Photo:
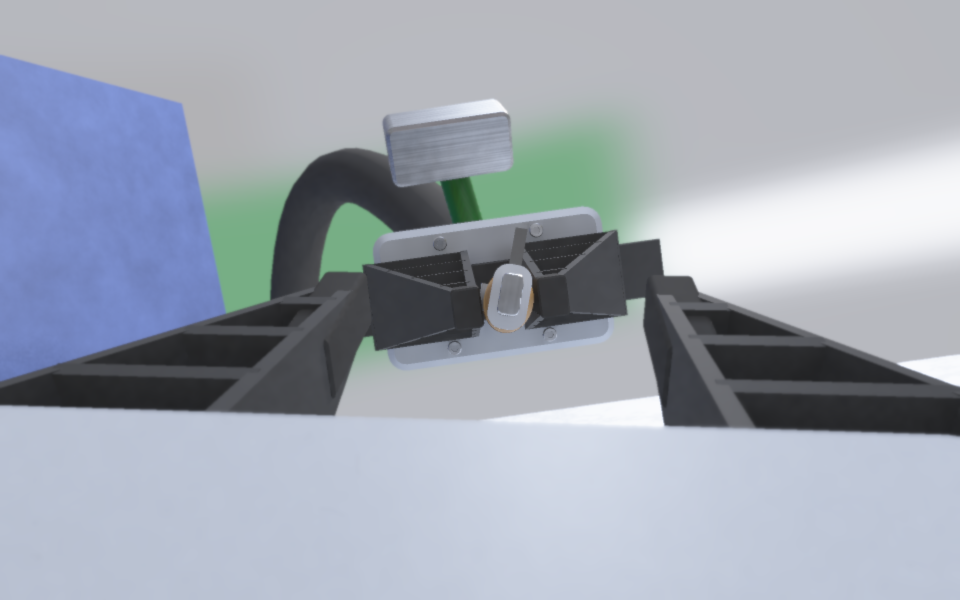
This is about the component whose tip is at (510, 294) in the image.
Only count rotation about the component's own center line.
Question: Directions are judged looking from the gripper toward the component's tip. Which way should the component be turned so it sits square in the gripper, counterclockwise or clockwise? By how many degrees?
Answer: 18 degrees clockwise
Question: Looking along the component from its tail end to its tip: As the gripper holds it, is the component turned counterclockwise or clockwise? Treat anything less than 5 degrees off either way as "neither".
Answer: counterclockwise
